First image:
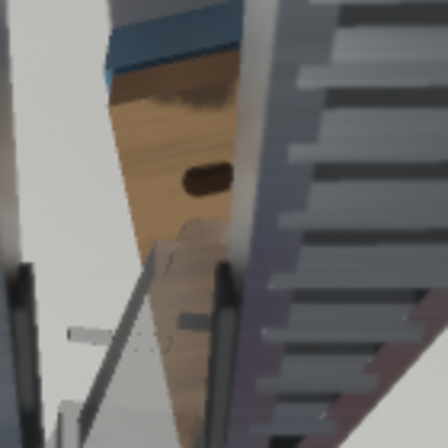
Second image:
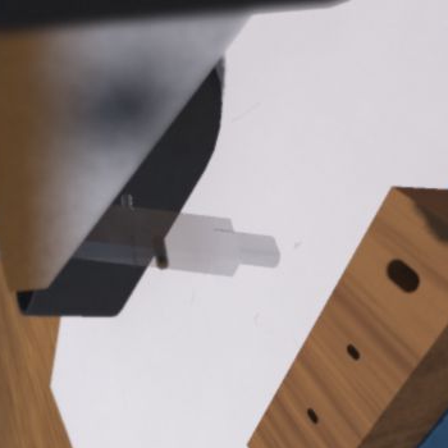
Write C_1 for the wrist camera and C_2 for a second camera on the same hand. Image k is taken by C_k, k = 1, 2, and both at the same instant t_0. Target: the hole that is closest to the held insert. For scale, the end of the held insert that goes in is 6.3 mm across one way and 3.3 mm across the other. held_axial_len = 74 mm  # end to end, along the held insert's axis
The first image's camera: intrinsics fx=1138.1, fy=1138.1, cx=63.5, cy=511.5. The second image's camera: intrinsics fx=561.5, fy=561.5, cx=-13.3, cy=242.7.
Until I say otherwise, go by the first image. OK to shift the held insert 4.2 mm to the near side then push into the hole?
No. That move goes the wrong way. Swing the held insert's back end 11° right and 2° to the near side, pivoting on its tip. Turn it 12° counterclockwise, as seen from its back end. Move the held insert 4.2 mm to the far side. Then push it straight in.
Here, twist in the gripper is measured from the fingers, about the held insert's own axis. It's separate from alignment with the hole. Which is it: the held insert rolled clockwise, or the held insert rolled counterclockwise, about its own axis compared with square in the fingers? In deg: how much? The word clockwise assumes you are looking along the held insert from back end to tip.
0°
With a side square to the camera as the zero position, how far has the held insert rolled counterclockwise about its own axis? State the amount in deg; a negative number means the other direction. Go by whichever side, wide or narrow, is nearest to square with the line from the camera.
15
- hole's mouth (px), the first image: [209, 179]
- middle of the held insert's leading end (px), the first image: [210, 232]
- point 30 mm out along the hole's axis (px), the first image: [215, 277]
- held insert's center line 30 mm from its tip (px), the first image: [157, 378]
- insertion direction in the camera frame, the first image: [0.08, -0.60, 0.80]
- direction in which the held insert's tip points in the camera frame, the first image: [0.26, -0.63, 0.73]
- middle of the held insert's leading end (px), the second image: [273, 252]
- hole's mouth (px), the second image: [401, 275]
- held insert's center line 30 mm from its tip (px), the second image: [95, 230]
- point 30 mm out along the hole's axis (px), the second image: [247, 271]
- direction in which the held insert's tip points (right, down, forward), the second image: [0.99, 0.12, -0.03]
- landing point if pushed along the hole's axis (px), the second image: [414, 256]
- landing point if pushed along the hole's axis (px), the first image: [205, 148]
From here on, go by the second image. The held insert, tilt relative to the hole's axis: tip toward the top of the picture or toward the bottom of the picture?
down
